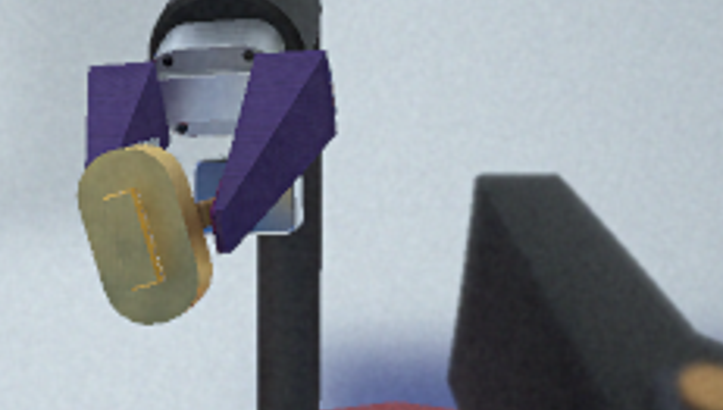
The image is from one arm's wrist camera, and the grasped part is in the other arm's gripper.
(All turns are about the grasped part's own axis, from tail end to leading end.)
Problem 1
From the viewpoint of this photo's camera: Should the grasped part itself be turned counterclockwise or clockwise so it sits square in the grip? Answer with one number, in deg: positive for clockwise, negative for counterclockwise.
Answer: 14

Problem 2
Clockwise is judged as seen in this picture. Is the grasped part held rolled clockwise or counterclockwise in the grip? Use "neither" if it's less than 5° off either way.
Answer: Counterclockwise
